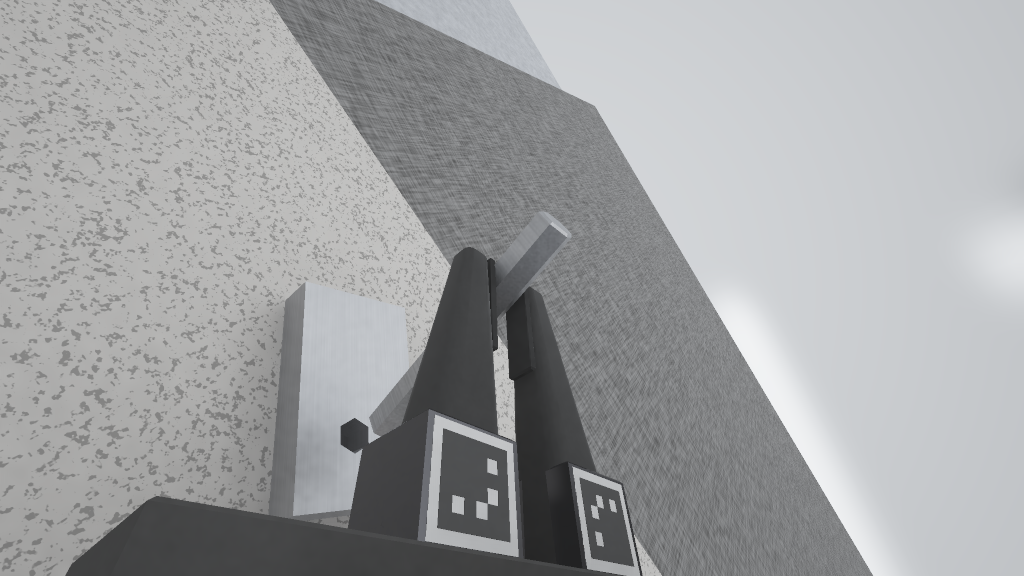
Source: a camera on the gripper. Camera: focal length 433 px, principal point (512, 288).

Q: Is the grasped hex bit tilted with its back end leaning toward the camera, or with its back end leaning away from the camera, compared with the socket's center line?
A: Away

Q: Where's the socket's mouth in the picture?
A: (354, 435)

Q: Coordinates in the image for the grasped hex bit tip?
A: (383, 426)

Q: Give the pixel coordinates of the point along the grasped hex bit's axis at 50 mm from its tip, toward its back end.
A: (495, 295)

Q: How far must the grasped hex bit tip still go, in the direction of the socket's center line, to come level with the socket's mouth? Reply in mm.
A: 14.6 mm

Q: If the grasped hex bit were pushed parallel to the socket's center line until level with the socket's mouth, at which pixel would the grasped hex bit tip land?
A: (354, 440)

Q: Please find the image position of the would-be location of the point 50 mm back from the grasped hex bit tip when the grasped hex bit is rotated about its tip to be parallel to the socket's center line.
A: (518, 361)
